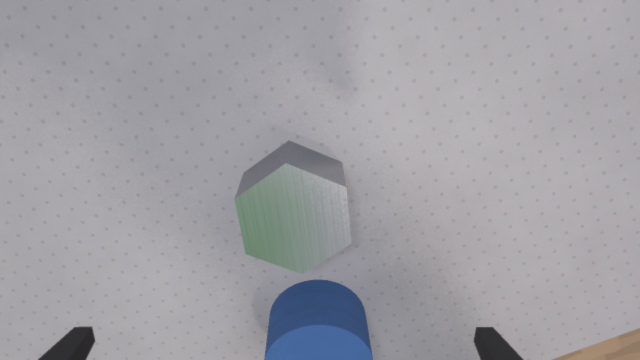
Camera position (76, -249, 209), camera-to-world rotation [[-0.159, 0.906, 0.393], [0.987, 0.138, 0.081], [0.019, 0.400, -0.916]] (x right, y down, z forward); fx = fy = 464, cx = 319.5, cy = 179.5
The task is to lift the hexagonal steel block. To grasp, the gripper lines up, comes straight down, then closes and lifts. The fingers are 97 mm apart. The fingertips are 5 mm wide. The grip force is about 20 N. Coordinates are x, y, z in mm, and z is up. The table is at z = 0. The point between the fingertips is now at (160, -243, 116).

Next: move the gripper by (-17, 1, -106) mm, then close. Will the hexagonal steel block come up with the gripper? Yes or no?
No

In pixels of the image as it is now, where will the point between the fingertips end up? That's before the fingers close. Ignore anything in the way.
(304, 139)

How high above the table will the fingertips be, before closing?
10 mm

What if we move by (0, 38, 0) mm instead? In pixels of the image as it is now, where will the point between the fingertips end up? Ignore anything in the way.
(432, 350)

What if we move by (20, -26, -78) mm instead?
(227, 233)

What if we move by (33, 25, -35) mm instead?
(350, 344)

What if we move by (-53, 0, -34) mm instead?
(316, 100)

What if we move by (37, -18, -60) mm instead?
(235, 294)

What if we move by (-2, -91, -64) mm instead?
(46, 178)

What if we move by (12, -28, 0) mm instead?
(173, 358)
